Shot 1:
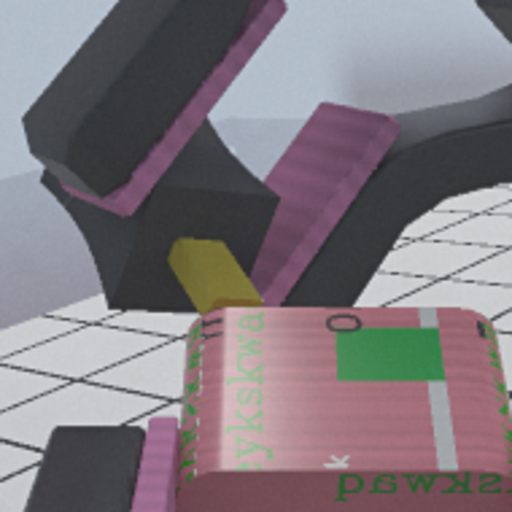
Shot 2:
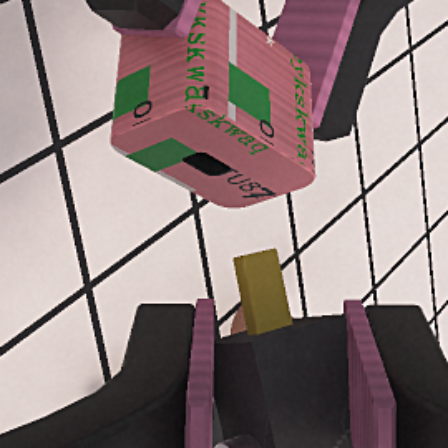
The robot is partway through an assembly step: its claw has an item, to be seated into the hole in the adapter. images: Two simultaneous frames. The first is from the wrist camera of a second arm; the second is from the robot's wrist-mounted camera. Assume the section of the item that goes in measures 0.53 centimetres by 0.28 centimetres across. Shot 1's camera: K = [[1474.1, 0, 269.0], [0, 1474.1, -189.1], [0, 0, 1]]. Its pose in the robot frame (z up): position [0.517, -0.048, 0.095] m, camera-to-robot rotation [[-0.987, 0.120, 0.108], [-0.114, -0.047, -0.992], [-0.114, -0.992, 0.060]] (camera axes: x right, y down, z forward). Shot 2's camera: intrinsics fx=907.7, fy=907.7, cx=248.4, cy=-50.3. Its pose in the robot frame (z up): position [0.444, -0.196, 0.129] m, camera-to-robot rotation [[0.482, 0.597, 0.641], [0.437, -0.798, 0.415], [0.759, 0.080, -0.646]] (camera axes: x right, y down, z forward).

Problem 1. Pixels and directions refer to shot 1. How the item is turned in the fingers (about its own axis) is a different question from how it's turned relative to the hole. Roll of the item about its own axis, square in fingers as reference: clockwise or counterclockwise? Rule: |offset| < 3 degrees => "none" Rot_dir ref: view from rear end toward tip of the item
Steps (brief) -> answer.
Across its tip, its midline runs from (229, 325) to (240, 298)
Square in the fingers, that would run from (223, 323) to (246, 300)
So it's rolled about 30° clockwise
Answer: Clockwise
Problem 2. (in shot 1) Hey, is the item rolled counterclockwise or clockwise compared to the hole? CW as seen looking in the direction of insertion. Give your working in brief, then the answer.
Across its tip, its midline runs from (229, 325) to (240, 298)
Matched to the hole, that would run from (235, 324) to (234, 299)
So it's rolled about 23° counterclockwise
Answer: Counterclockwise
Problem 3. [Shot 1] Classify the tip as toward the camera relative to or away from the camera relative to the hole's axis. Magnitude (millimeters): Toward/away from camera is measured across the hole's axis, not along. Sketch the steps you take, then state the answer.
Shot 1: tip at (234, 311), hole at (344, 387)
Shot 2: tip at (254, 252), hole at (207, 164)
Let g be the gap along the axis, d the offset away from shot 1's camera, and s the offset to the right in shot 1
s ≈ -9.3 mm
In shot 1 it looks 6.6 mm out along the axis: 0.73 g - 0.68 d - 0.03 s = 6.6
In shot 2 it looks 10.6 mm out along the axis: 0.89 g + 0.29 d - 0.35 s = 10.6
Solving: g = 8.4 mm, d = -0.3 mm
Answer: Toward, 0.3 mm
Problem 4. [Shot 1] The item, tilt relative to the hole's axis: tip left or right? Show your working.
Tip at (234, 311)
10 mm back along its center line: (192, 246)
If it were straight, that would be at (237, 233)
The difference has a component of 44.8 px left
At about 10.63 px/mm, that's 44.8 / 10.63 = 4.2 mm
Its rear end leans asin(4.2 / 10) = 25° that way, so its tip points right
Answer: Right
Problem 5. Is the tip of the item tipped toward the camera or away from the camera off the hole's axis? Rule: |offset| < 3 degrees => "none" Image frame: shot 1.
Toward
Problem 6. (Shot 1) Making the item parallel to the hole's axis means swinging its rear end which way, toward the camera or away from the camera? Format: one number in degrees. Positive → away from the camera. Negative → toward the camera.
-4
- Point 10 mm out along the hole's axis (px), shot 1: (339, 300)
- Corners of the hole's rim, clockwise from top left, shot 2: (181, 159), (202, 151), (232, 169), (211, 176)
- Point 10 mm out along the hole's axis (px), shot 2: (204, 242)
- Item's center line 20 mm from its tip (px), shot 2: (290, 428)
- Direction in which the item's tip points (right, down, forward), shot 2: [-0.21, -0.93, 0.30]
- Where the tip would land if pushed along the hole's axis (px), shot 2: (254, 189)
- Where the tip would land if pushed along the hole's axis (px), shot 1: (232, 385)
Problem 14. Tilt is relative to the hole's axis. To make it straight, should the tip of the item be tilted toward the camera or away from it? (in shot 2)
The tip should be tilted 22° away from the camera.
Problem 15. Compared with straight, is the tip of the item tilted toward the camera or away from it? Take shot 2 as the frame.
The tip is tilted 22° toward the camera.
